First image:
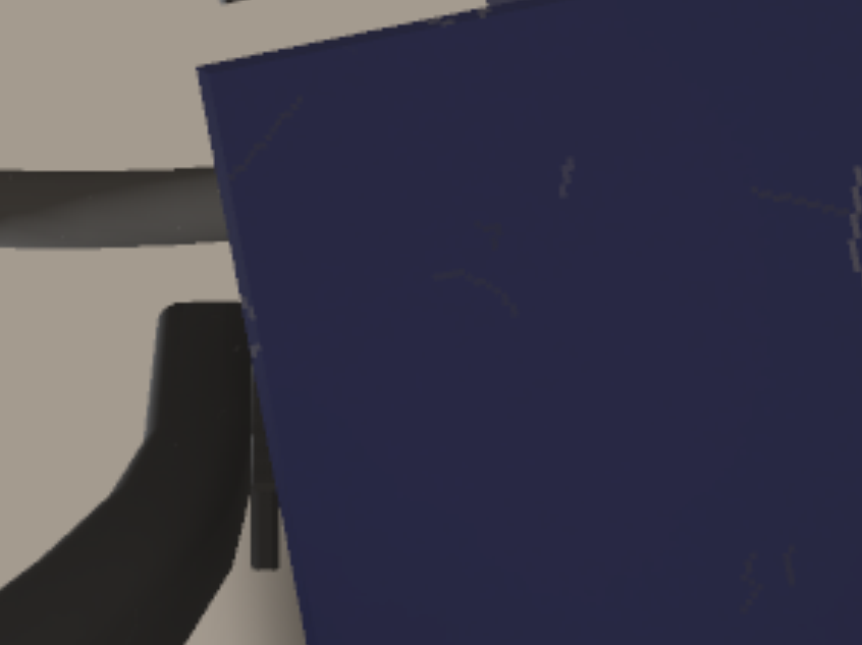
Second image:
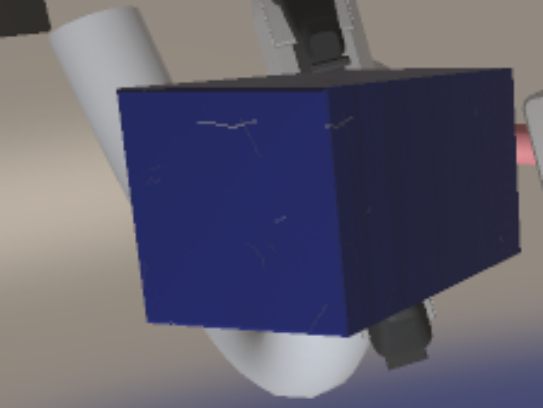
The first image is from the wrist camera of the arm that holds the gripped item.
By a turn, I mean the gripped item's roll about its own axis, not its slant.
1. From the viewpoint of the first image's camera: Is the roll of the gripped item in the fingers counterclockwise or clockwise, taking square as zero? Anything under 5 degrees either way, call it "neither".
counterclockwise

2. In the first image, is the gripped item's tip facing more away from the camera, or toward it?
away

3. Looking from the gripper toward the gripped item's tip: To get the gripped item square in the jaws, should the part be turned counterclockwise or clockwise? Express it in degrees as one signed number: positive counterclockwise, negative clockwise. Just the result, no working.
-11

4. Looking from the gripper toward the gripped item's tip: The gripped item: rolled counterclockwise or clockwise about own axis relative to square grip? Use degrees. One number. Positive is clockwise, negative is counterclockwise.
-11

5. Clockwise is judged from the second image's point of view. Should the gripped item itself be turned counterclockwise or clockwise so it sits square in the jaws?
counterclockwise

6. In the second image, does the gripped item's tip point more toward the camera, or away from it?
toward
